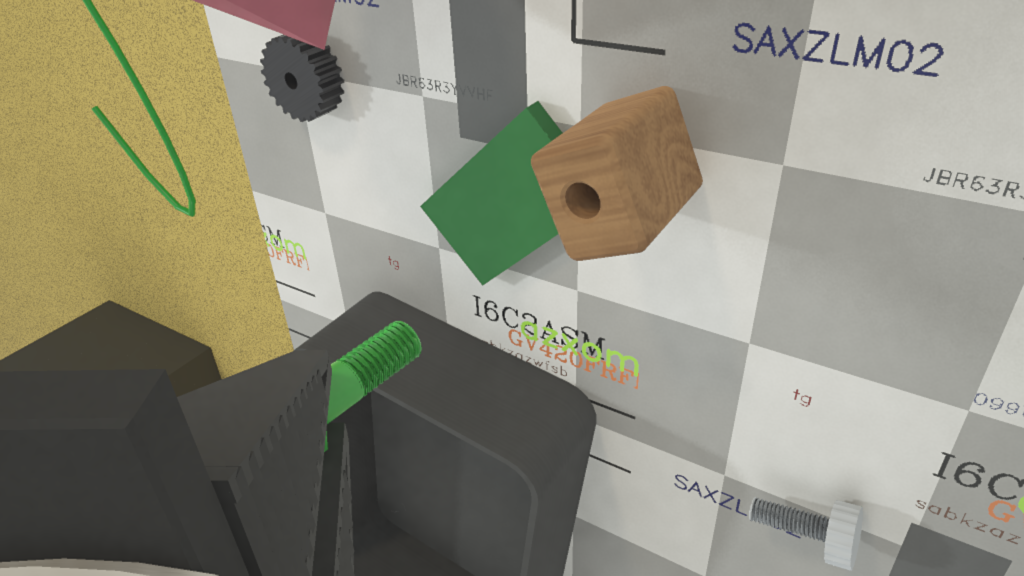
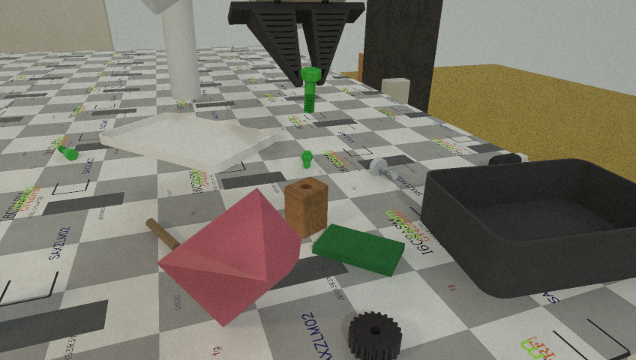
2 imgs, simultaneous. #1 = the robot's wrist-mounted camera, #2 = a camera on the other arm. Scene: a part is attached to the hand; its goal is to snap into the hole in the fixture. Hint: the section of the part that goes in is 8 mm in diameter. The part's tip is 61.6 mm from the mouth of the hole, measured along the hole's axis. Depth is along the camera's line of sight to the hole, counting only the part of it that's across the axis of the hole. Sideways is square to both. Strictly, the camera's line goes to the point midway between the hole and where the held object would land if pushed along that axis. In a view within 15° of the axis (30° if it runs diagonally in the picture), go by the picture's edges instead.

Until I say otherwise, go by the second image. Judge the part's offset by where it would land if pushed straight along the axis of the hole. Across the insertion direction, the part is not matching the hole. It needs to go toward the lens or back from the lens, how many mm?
Back from the lens, 3.4 mm.

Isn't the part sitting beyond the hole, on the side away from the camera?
No

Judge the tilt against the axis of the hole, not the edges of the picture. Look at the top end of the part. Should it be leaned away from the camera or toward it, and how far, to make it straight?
Away from the camera, 6 degrees

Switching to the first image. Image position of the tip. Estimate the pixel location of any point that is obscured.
[406, 338]

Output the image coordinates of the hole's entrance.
[580, 202]

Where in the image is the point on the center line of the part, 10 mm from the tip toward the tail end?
[366, 367]

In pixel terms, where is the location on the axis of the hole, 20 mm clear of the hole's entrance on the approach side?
[538, 239]

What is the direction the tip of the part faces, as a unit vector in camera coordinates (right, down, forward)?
[0.62, -0.46, 0.64]

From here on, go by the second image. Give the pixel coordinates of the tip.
[308, 111]

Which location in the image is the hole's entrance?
[306, 185]

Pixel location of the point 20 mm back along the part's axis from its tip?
[310, 84]

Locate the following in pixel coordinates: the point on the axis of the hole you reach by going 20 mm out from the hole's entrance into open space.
[306, 162]

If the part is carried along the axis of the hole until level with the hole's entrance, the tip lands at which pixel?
[308, 187]

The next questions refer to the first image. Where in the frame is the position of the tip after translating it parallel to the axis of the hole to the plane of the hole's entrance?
[566, 200]
